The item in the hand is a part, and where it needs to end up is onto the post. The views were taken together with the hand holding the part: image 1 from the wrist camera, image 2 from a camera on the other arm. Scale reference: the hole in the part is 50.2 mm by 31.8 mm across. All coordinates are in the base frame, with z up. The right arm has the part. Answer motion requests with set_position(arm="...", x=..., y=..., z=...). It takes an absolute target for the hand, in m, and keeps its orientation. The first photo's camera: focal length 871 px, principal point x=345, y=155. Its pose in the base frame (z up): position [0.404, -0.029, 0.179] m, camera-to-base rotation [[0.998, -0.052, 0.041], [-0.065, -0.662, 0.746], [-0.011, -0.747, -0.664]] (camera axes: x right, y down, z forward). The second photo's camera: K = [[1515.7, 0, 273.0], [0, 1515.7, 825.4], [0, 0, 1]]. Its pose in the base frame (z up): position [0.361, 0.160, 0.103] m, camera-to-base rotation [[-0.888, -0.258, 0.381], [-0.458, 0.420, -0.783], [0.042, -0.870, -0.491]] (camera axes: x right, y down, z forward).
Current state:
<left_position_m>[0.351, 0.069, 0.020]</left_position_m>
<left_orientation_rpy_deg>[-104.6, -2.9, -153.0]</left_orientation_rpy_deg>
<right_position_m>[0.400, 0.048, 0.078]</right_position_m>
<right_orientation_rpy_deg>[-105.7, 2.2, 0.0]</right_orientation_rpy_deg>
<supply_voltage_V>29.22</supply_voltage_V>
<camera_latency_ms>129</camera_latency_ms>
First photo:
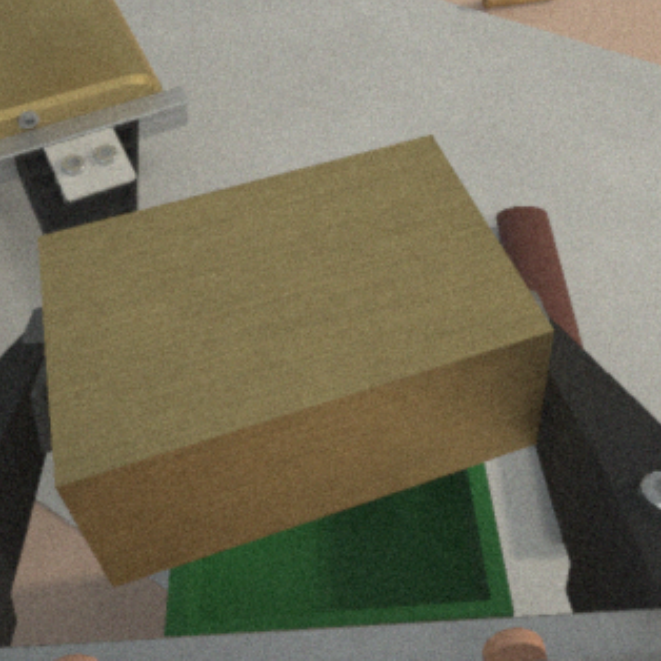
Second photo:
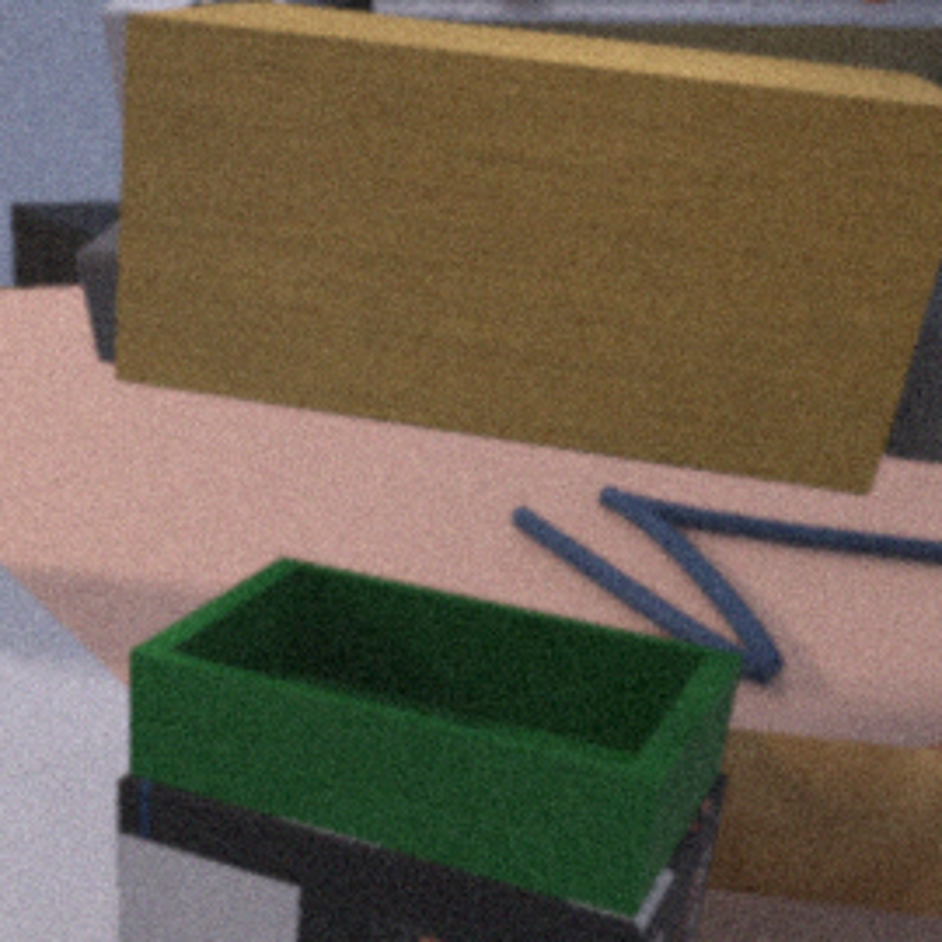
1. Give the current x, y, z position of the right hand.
[0.400, 0.048, 0.078]

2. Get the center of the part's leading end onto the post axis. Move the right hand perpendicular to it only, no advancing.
set_position(arm="right", x=0.404, y=0.043, z=0.078)

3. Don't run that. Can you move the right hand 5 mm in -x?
set_position(arm="right", x=0.395, y=0.048, z=0.078)
